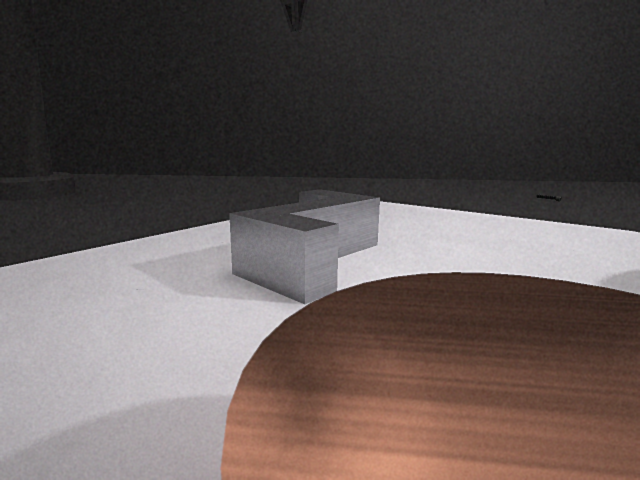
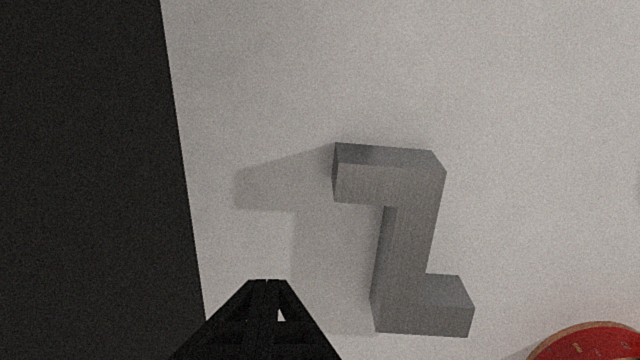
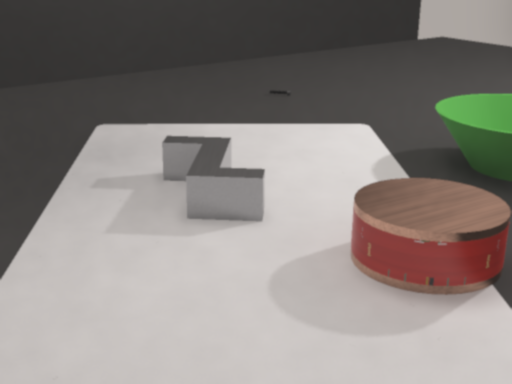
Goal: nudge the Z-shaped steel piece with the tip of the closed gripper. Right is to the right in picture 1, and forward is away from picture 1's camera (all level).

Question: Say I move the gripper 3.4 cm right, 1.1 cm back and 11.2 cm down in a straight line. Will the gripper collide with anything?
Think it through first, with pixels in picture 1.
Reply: Path of the gripper's tip: (299, 32) to (346, 203)
Height above the table: 13.0 cm to 1.9 cm
Nothing is in the way.
Answer: No.
